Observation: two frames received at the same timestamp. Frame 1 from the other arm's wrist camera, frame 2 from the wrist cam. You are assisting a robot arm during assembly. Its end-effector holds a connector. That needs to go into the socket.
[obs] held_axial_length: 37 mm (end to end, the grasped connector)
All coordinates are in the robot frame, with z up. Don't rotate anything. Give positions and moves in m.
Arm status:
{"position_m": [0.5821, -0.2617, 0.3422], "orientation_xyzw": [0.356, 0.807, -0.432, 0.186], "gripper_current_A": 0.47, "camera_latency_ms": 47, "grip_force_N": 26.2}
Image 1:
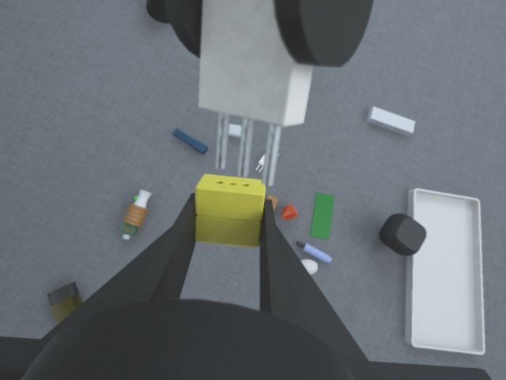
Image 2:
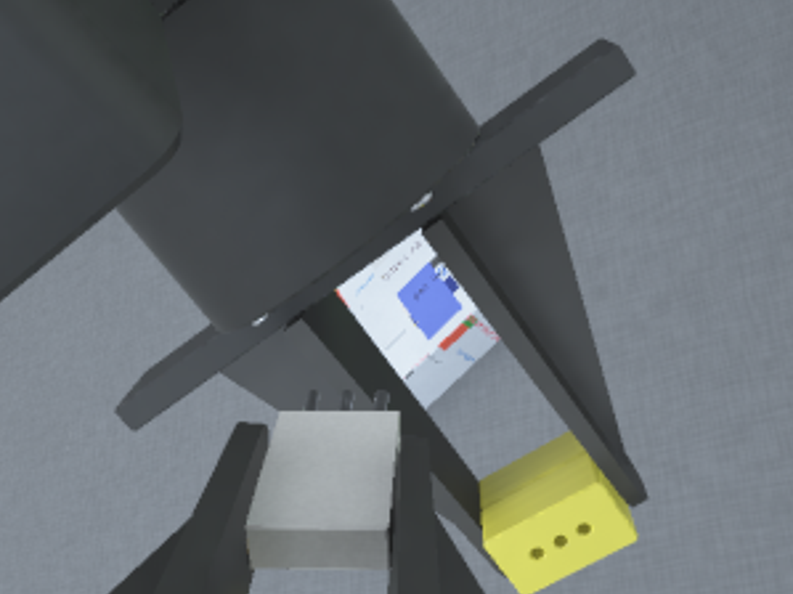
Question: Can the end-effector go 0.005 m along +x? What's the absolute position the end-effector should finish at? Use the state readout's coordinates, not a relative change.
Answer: [0.5871, -0.2617, 0.3422]

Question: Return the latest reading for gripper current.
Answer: 0.47 A
